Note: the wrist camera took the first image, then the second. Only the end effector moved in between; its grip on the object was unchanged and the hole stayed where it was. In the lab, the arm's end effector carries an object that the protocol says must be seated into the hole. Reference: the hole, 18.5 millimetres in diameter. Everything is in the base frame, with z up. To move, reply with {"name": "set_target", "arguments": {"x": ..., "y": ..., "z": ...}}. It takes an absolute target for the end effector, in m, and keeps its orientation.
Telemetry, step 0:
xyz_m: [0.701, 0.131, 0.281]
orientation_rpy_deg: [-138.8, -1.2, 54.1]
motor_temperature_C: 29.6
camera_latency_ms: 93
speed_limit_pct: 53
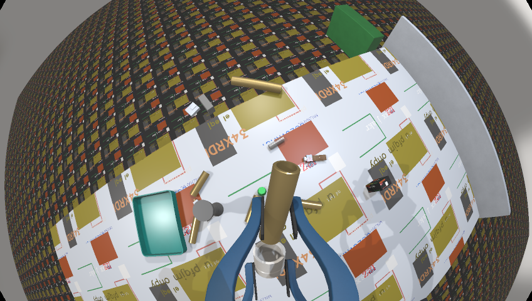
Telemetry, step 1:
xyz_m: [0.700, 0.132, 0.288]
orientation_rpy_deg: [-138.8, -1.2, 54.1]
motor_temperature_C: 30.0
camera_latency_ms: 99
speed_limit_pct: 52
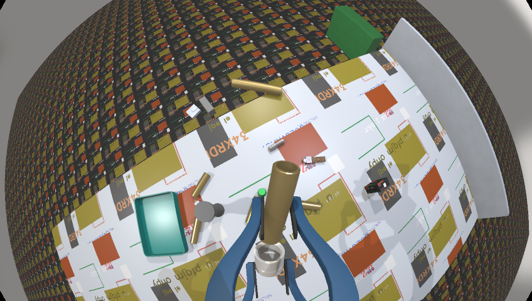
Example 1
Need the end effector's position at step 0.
[0.701, 0.131, 0.281]
